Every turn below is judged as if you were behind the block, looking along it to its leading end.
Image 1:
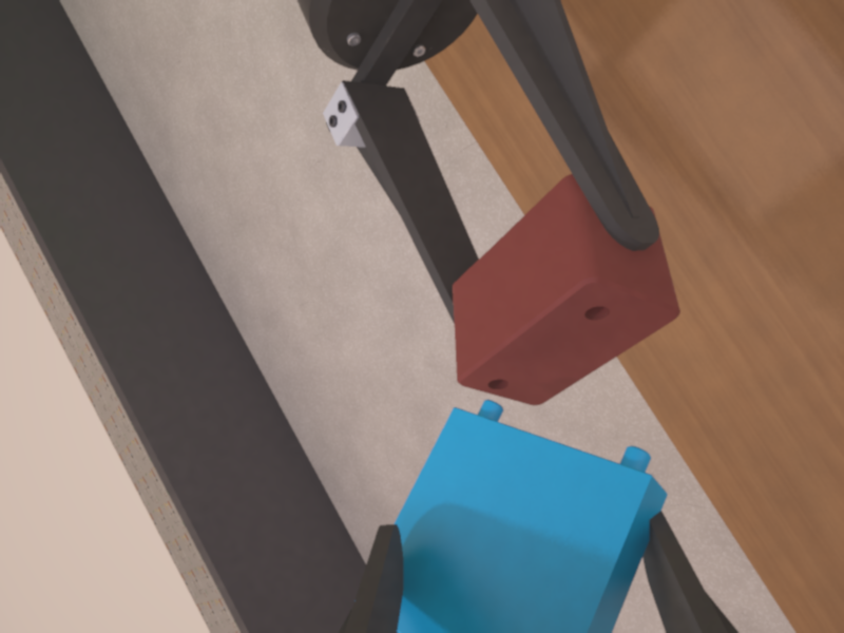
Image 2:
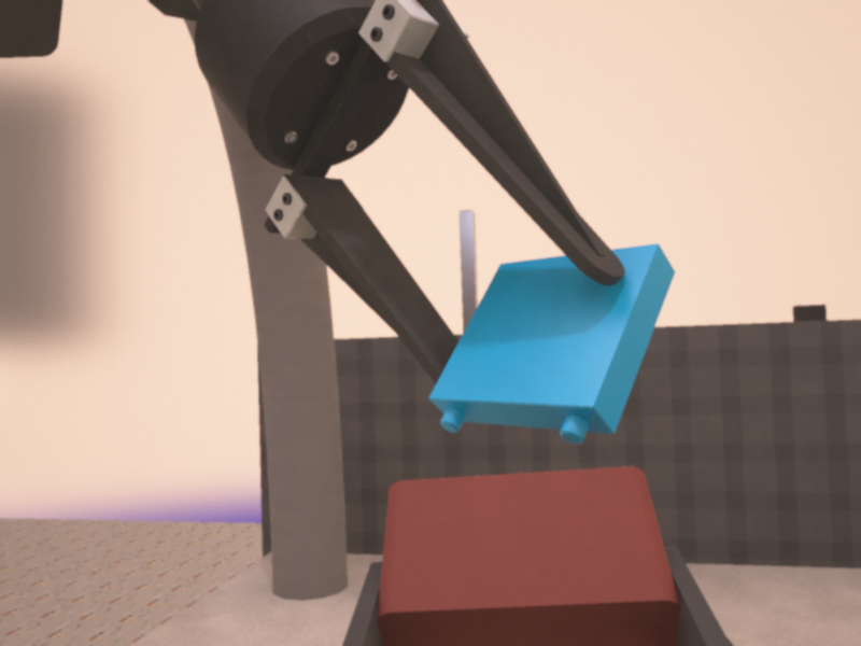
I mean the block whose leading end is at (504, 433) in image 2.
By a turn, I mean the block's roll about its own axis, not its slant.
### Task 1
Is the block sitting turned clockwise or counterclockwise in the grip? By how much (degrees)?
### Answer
Counterclockwise, 28 degrees
